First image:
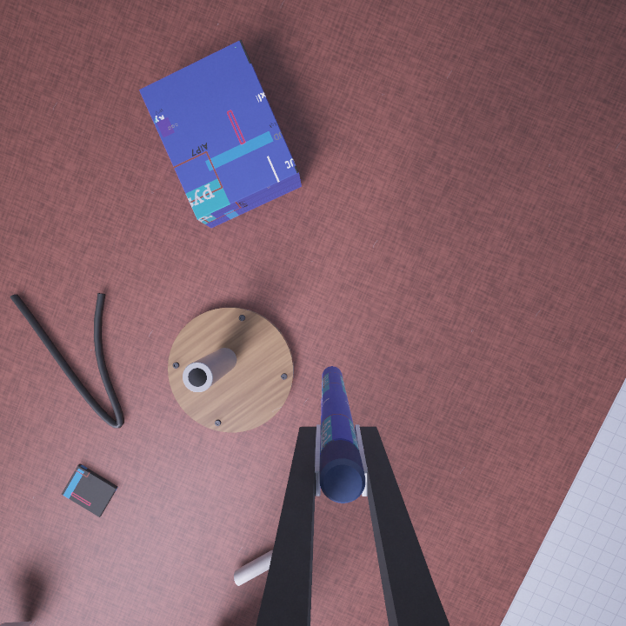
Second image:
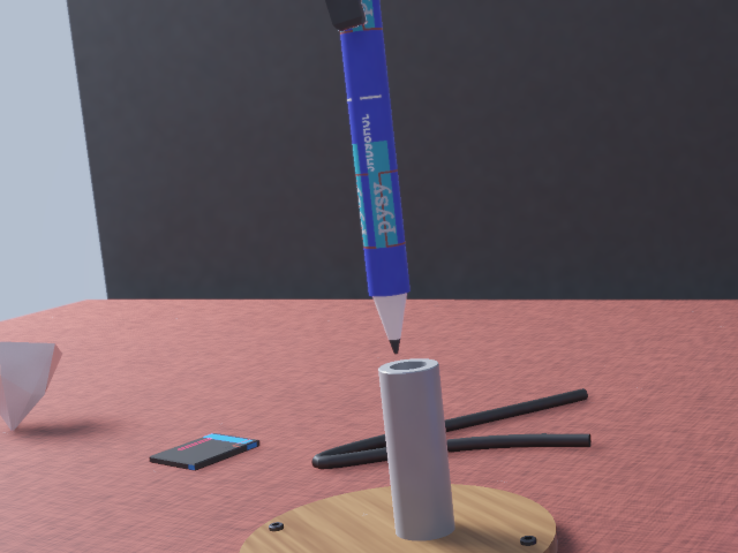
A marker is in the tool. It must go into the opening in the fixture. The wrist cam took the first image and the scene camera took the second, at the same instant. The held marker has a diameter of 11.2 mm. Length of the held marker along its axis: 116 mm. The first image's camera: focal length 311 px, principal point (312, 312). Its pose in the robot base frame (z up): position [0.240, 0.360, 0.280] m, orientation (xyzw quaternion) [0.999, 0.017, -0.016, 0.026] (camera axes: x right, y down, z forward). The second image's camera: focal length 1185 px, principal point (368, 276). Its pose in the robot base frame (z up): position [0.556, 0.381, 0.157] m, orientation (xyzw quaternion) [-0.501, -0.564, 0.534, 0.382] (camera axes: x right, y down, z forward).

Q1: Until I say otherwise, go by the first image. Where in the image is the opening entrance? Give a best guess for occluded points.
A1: (197, 377)
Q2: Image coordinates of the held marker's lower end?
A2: (331, 368)
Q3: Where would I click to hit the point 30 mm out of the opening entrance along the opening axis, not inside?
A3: (177, 390)
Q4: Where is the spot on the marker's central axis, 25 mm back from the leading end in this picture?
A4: (332, 380)
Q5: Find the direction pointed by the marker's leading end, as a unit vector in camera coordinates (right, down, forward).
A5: [0.04, -0.06, 1.00]
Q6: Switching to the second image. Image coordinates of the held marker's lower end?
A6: (396, 353)
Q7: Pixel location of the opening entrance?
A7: (408, 365)
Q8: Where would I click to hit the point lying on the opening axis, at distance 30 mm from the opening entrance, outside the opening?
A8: (399, 281)
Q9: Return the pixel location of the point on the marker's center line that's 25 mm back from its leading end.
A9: (386, 263)
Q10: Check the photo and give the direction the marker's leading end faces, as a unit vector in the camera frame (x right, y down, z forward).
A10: [0.11, 0.99, 0.13]
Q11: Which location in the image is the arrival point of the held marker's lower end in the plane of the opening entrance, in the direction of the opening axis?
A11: (405, 439)
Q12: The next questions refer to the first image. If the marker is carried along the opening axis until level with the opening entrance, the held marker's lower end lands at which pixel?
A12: (330, 360)
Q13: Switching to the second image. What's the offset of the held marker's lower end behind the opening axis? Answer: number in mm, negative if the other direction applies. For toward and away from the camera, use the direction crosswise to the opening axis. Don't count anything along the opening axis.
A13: -93.6
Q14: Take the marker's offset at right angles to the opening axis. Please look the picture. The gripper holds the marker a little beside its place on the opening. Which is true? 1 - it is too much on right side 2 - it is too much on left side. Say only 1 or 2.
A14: 2
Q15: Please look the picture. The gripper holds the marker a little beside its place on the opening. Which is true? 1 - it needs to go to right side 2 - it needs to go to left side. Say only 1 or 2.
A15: 1
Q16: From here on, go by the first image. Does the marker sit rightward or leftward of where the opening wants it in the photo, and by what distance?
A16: Rightward, 92.8 mm
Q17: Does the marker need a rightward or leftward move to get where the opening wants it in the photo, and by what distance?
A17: Leftward, 92.8 mm
